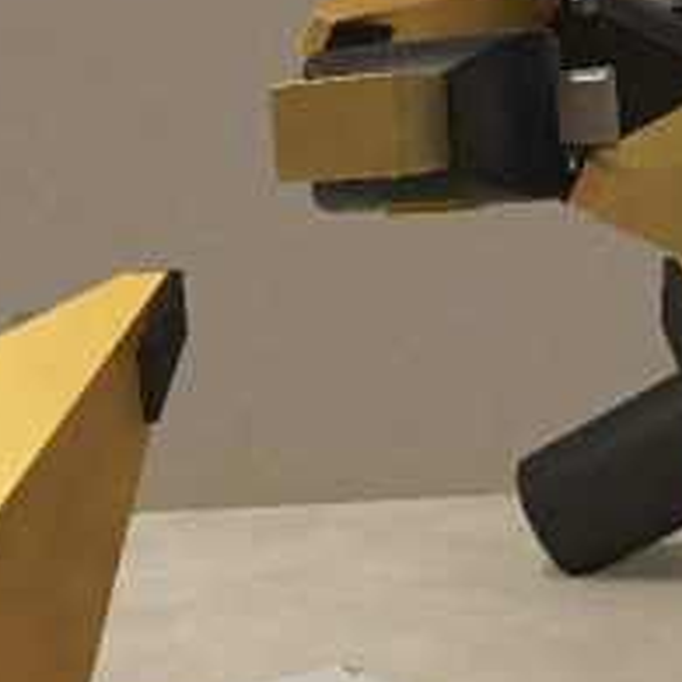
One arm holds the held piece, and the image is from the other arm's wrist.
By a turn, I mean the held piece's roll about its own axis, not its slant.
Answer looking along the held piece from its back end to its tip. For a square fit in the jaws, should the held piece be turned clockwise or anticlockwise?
anticlockwise

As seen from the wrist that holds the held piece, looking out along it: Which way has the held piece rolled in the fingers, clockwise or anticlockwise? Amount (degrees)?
clockwise, 31.2°
